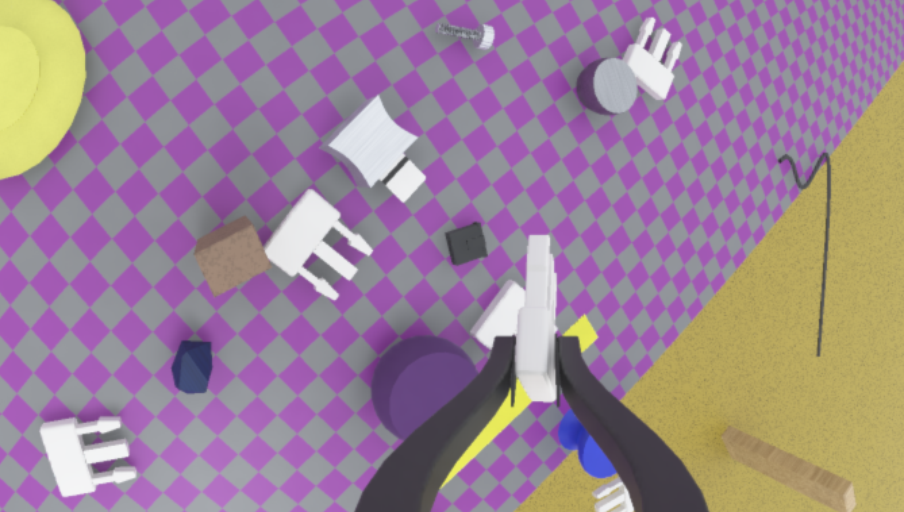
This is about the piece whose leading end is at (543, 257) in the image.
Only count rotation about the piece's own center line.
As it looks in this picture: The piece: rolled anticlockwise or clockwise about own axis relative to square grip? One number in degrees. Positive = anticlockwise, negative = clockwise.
5.6
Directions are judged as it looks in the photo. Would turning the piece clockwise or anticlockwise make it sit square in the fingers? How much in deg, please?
5.6° clockwise
